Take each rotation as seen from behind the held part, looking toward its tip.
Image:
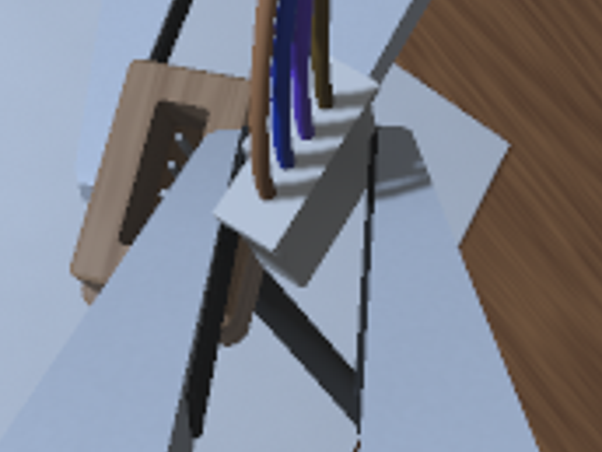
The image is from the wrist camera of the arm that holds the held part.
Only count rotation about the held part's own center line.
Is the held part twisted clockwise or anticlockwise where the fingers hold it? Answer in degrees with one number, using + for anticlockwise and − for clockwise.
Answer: -32
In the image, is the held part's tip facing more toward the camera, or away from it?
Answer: away
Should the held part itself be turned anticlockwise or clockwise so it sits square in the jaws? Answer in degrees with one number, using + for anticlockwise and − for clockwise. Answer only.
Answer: +32
